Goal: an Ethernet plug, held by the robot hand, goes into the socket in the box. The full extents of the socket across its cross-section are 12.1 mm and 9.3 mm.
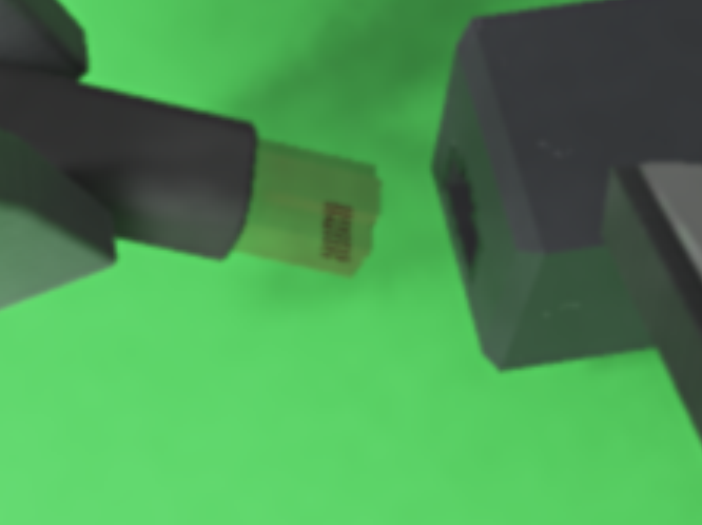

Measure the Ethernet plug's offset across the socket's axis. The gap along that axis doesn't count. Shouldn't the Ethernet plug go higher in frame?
No

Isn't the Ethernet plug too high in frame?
Yes

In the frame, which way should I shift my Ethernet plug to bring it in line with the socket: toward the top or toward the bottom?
bottom

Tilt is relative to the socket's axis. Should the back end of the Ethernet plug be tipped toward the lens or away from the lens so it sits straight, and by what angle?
Away from the lens, 8°

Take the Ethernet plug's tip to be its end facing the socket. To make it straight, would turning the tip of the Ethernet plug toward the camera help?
Yes

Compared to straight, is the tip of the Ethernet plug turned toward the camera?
No

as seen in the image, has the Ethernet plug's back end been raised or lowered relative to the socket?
it's been raised.
